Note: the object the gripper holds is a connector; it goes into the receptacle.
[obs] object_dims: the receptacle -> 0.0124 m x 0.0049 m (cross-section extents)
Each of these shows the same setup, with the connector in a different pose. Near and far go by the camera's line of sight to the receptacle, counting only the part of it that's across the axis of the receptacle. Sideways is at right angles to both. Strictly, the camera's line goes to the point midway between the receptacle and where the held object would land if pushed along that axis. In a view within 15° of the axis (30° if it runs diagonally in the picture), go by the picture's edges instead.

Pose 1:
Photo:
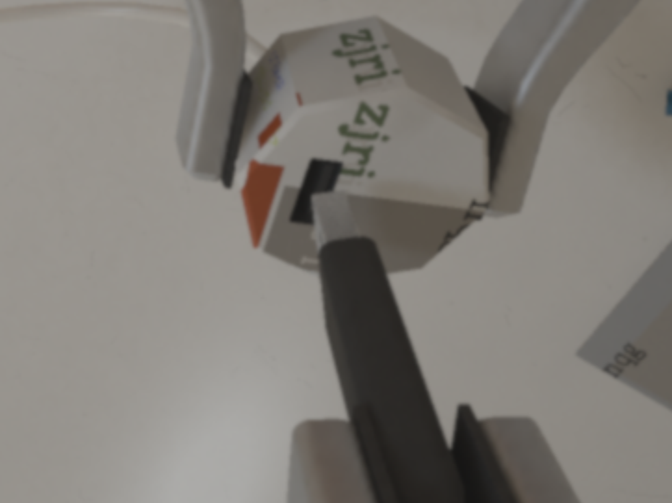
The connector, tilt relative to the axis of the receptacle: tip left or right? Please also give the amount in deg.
Left, 2 degrees
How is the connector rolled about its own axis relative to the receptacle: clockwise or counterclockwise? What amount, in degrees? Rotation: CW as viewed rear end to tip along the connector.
Counterclockwise, 20 degrees
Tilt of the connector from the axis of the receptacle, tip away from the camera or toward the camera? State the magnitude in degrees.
Away, 3 degrees
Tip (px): (331, 225)

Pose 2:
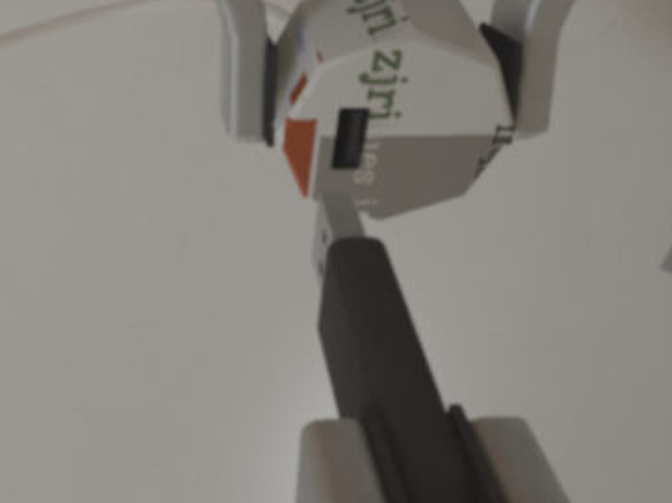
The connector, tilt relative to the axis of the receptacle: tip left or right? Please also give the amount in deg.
Left, 1 degree
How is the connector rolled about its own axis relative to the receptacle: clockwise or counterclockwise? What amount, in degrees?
0 degrees
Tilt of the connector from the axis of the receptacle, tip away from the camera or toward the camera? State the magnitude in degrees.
Away, 3 degrees
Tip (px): (330, 225)

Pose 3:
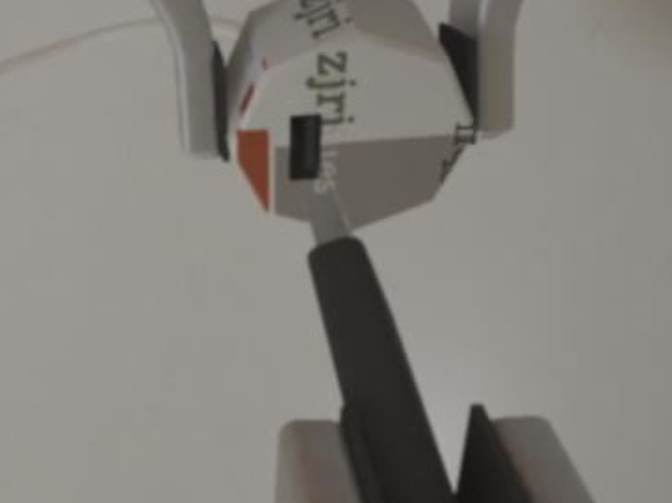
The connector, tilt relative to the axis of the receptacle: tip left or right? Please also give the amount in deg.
0 degrees
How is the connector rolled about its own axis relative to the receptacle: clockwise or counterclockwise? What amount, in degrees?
Counterclockwise, 19 degrees
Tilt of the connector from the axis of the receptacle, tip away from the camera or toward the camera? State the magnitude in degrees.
0 degrees
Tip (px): (331, 223)

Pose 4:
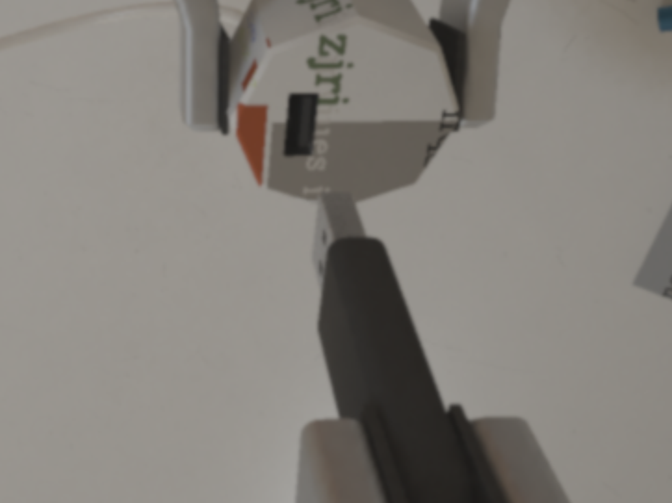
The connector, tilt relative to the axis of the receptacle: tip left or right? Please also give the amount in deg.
0 degrees
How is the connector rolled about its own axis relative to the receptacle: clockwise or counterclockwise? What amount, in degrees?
0 degrees
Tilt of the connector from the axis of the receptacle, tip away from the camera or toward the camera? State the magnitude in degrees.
0 degrees
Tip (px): (330, 225)

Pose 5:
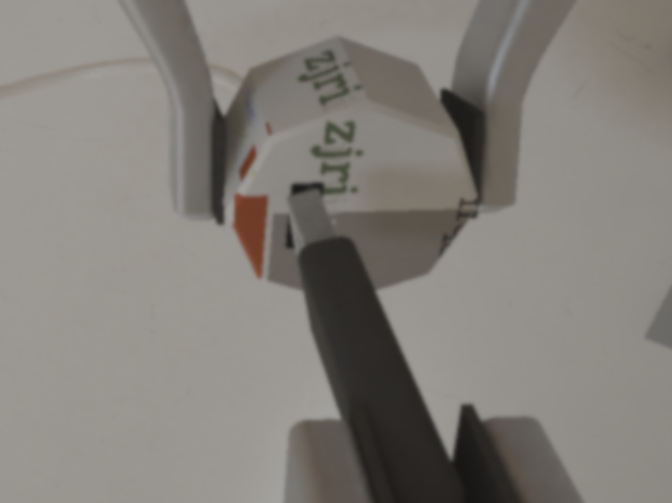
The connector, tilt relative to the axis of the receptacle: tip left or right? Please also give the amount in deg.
Left, 3 degrees
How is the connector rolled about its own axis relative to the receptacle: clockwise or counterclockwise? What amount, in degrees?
Counterclockwise, 13 degrees
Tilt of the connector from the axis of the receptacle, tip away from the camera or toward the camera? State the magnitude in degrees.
Toward, 1 degree
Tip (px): (307, 224)

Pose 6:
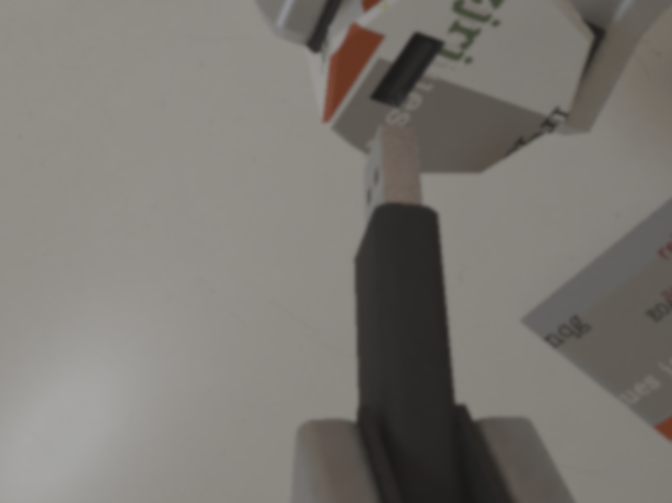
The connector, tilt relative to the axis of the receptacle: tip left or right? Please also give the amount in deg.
Right, 12 degrees
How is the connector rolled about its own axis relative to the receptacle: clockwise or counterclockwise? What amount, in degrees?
Counterclockwise, 22 degrees
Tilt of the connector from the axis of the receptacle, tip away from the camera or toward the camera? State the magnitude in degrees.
Toward, 15 degrees
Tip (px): (388, 148)

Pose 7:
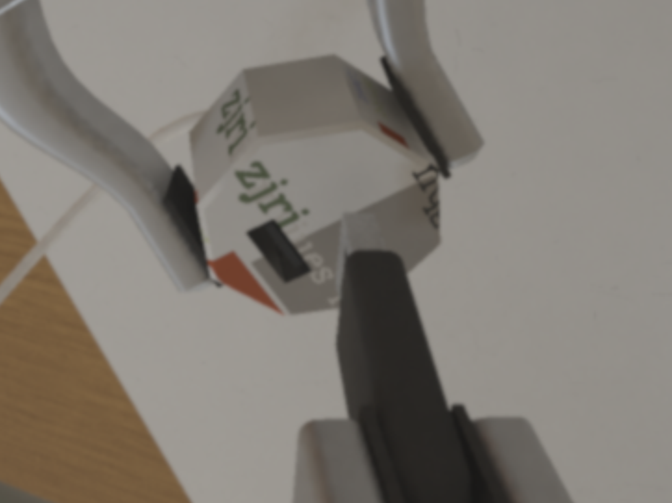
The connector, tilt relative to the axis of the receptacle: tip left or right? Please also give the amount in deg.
Right, 3 degrees
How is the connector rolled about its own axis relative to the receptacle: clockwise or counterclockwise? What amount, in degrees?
Clockwise, 33 degrees
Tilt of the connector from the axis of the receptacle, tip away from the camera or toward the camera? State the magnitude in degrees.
Away, 7 degrees
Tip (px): (354, 248)

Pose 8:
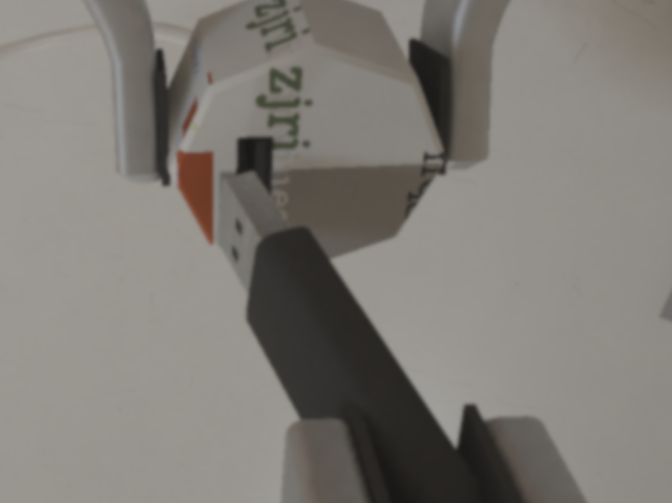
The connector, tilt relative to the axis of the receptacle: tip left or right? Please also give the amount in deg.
Left, 17 degrees
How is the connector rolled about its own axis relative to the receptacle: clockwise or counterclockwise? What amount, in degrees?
Clockwise, 2 degrees
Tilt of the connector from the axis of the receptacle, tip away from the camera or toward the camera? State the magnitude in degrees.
Toward, 13 degrees
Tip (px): (234, 204)
